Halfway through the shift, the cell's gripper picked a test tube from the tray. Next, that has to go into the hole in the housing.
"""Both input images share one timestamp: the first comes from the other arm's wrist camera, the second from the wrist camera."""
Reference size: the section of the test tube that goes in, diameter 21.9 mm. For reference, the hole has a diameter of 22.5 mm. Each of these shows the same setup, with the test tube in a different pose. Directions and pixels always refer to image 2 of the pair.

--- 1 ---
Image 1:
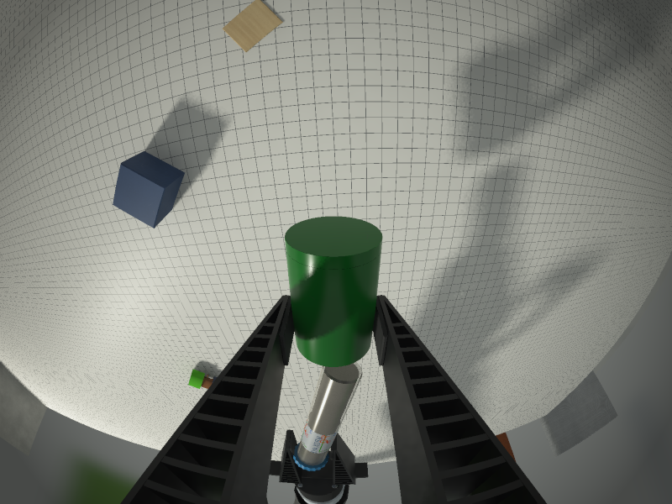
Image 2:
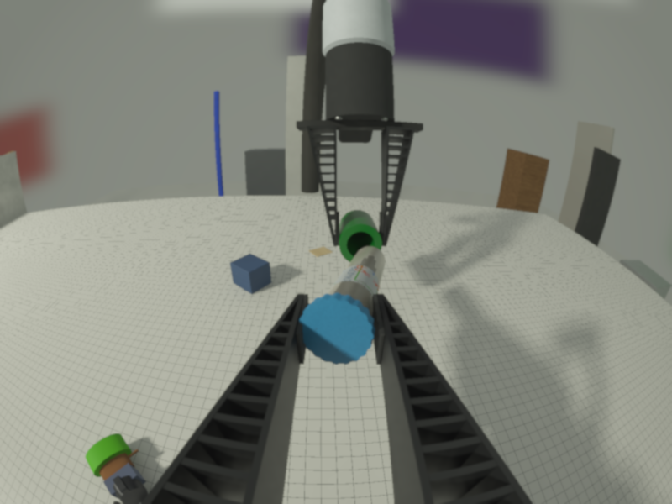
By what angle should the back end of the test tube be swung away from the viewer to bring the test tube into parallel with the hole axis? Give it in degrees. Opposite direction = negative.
11
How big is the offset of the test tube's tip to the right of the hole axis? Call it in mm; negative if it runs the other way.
4.2
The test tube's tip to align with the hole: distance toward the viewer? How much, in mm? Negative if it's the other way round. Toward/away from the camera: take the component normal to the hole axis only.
4.0
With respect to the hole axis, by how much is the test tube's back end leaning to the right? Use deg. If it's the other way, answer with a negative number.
-10

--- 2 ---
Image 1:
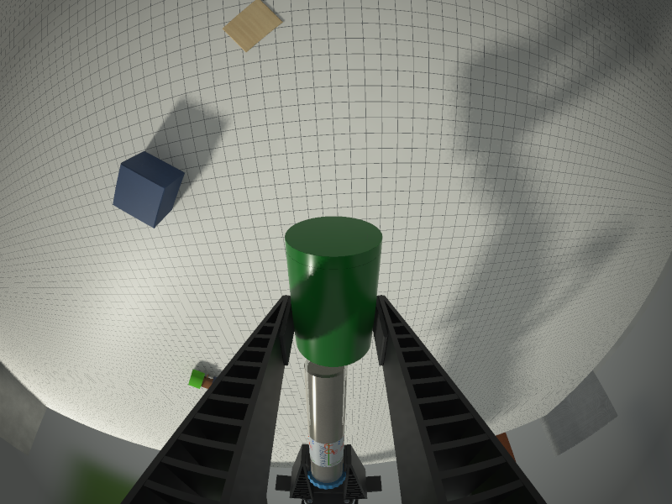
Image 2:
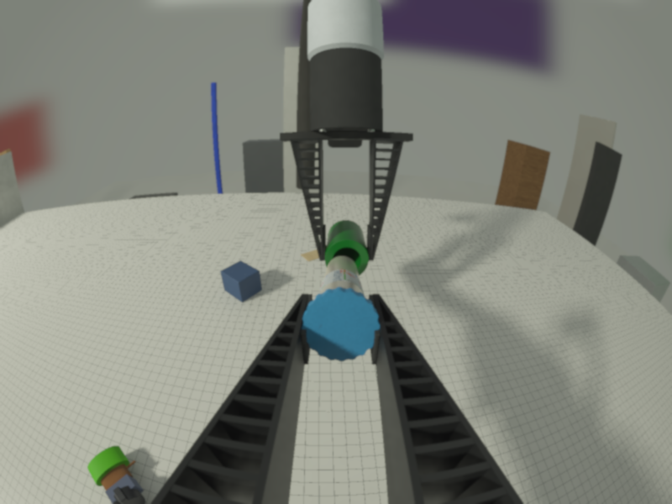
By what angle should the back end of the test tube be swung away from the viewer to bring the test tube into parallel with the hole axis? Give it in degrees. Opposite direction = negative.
16
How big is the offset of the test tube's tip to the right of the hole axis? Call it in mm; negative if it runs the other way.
-3.9
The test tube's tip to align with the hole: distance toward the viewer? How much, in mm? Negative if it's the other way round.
-0.4
